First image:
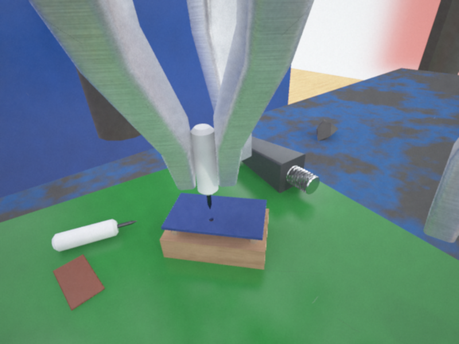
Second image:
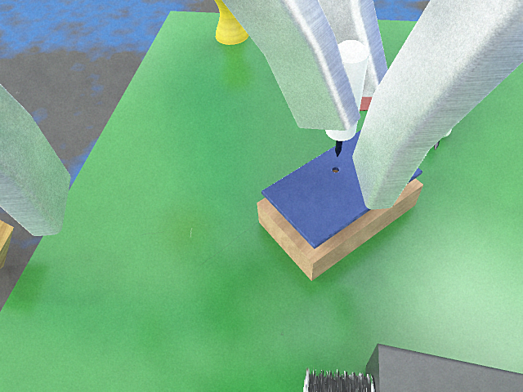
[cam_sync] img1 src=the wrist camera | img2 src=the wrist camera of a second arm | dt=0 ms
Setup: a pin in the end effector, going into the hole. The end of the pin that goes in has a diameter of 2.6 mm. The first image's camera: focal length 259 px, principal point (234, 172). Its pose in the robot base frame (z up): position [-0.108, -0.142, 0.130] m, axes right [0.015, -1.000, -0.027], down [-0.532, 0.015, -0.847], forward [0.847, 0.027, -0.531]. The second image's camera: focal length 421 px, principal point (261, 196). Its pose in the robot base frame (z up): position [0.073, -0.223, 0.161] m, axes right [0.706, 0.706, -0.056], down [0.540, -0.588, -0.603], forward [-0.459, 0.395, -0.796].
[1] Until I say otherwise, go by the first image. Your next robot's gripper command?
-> It's lined up and straight, so push it straight in.
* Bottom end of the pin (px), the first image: (210, 209)
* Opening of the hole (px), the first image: (211, 219)
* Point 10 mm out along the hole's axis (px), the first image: (209, 206)
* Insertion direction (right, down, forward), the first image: [0.03, 0.85, 0.53]
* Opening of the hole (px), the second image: (335, 169)
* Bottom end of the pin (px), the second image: (337, 156)
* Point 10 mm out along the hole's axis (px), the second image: (337, 152)
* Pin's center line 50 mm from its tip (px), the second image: (351, 49)
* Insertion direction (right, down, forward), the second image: [0.06, 0.60, 0.80]
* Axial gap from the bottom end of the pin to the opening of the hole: 7.6 mm
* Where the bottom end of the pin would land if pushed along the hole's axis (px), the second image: (335, 169)
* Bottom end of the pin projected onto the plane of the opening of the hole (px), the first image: (211, 219)
